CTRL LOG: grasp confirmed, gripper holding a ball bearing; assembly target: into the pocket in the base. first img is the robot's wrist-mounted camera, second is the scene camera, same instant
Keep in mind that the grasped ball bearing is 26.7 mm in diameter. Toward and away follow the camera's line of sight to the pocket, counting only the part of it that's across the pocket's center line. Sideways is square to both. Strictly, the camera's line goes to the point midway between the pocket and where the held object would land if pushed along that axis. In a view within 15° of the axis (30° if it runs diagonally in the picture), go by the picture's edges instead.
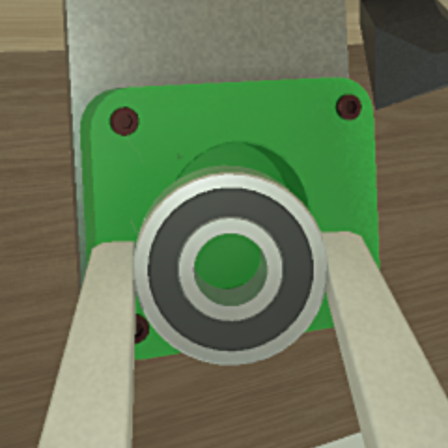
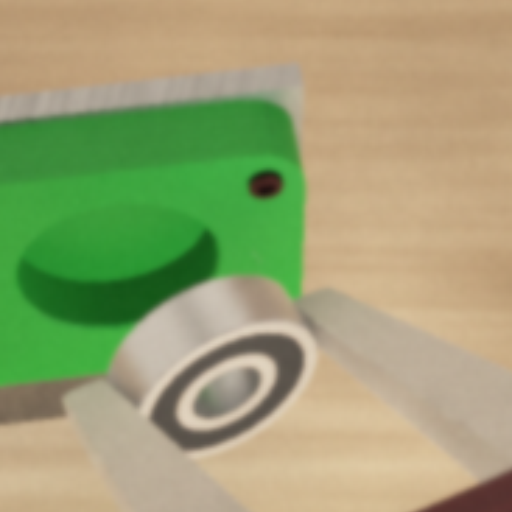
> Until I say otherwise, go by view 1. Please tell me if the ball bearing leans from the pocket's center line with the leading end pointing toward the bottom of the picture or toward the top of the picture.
Up
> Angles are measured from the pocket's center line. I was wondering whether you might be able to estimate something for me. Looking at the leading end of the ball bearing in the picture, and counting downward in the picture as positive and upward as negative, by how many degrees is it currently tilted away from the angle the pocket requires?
-9°
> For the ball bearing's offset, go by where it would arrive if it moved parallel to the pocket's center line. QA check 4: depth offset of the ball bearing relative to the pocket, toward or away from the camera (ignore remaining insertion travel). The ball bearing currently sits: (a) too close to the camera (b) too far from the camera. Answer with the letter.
a
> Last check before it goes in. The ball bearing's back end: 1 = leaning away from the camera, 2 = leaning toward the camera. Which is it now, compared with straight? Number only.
2
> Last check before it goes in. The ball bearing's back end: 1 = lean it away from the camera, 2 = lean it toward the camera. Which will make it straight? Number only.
1
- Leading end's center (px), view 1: (226, 255)
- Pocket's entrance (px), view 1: (240, 221)
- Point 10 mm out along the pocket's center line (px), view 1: (265, 232)
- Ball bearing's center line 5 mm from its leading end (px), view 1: (228, 263)
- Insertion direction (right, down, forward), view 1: [-0.30, -0.02, 0.95]
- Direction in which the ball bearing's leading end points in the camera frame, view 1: [0.01, -0.04, 1.00]
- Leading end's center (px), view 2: (199, 346)
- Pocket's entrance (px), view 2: (118, 269)
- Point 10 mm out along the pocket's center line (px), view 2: (127, 329)
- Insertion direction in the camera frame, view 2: [-0.14, -0.75, 0.65]
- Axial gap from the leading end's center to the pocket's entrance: 15.1 mm
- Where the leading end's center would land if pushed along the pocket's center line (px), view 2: (183, 254)
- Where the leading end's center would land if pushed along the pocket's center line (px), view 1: (192, 236)
